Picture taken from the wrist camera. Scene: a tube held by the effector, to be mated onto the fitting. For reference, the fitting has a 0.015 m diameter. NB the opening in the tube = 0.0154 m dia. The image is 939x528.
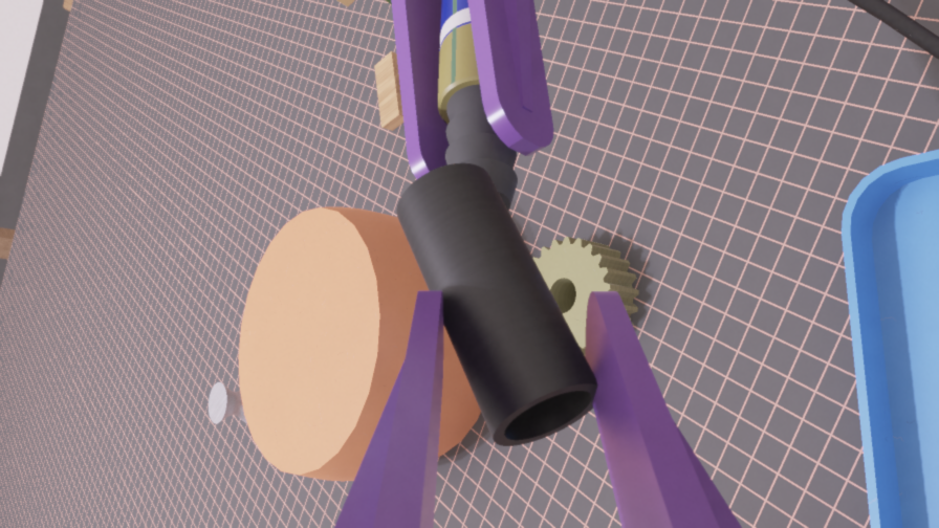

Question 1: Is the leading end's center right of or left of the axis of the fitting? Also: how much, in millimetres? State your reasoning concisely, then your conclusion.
Leading end at [444, 197], fitting at [481, 206]
Gap along the axis ≈ 3.6 mm
Pushed straight on, it lands at [444, 182]
Its miss has a component of 37.1 px left
Scale that way ≈ 5.07 px/mm
Offset = 37.1 / 5.07 = 7.3 mm
=> left, 7.3 mm
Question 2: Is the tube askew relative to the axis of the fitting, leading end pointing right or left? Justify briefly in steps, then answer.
Leading end at [444, 197]
30 mm back along its center line: [505, 326]
If it were straight, that would be at [440, 338]
The difference has a component of 65.1 px right
At about 5.83 px/mm, that's 65.1 / 5.83 = 11.2 mm
Its tail end leans asin(11.2 / 30) = 22° that way, so its leading end points left
=> left
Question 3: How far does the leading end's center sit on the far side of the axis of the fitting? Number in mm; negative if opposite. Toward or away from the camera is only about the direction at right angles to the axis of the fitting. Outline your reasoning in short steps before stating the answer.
Leading end at [444, 197], fitting at [481, 206]
Gap along the axis ≈ 3.6 mm
Pushed straight on, it lands at [444, 182]
Its miss has a component of 22.8 px towards the camera
Scale that way ≈ 3.08 px/mm
Offset = 22.8 / 3.08 = 7.4 mm
=> -7.4
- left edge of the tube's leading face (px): [396, 212]
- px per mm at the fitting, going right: 5.0
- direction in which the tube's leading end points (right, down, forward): [-0.37, -0.78, 0.51]
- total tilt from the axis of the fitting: 22°
